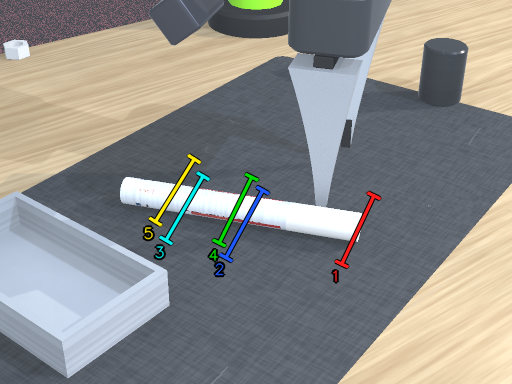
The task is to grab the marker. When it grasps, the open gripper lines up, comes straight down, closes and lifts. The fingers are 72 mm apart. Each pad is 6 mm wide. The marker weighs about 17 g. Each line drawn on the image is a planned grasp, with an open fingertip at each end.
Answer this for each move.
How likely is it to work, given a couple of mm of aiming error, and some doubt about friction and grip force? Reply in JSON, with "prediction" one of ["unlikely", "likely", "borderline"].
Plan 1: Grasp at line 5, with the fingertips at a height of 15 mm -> {"prediction": "unlikely"}
